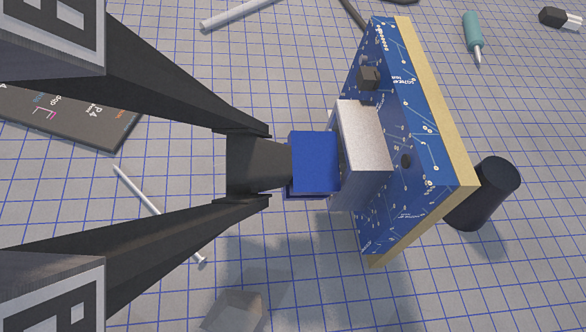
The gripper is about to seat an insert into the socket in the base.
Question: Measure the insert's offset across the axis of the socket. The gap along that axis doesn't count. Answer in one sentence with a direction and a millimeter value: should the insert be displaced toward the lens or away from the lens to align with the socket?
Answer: It should be displaced 3 mm away from the lens.
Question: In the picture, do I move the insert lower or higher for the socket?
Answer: Move it higher in the picture.
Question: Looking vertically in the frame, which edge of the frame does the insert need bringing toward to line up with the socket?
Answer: The top edge
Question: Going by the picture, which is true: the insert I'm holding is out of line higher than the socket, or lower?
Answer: lower
